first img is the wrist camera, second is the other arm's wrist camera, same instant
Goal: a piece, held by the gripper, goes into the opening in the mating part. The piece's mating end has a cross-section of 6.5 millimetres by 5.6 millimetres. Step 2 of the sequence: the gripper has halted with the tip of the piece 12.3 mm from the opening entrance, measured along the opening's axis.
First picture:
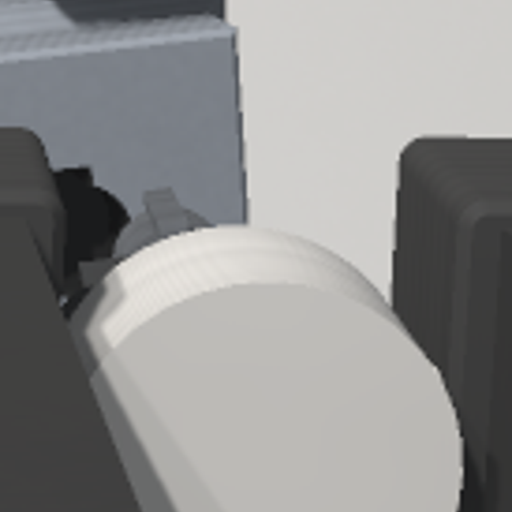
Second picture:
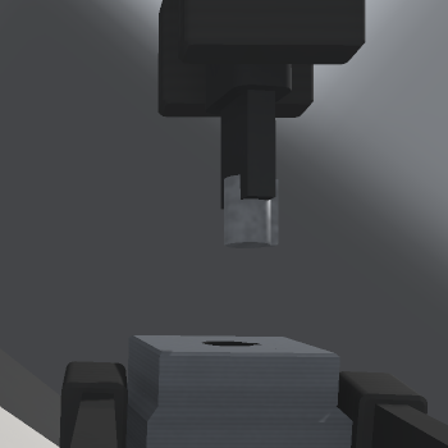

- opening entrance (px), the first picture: (77, 241)
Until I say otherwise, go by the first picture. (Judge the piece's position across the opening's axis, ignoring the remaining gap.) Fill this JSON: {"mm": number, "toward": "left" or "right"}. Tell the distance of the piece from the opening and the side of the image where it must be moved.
{"mm": 1.8, "toward": "left"}
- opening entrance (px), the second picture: (227, 343)
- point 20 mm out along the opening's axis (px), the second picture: (234, 181)
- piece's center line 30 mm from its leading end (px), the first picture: (238, 420)
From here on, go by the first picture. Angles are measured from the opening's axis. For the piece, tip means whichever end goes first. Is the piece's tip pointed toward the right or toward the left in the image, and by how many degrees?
Toward the right, 9.1°
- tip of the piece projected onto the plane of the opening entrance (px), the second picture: (243, 345)
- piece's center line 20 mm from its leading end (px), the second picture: (247, 83)
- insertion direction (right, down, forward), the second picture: [-0.02, 0.99, 0.11]
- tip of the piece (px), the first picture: (167, 258)
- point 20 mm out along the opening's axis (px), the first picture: (170, 325)
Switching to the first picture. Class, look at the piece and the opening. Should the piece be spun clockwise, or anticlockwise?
clockwise
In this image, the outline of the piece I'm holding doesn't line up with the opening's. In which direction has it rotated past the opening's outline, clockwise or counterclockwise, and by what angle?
Counterclockwise, 4.4°.
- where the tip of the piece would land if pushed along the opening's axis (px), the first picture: (109, 212)
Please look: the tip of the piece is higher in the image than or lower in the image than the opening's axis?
higher
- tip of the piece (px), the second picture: (247, 245)
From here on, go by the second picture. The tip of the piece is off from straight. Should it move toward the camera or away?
away
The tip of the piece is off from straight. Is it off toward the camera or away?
toward
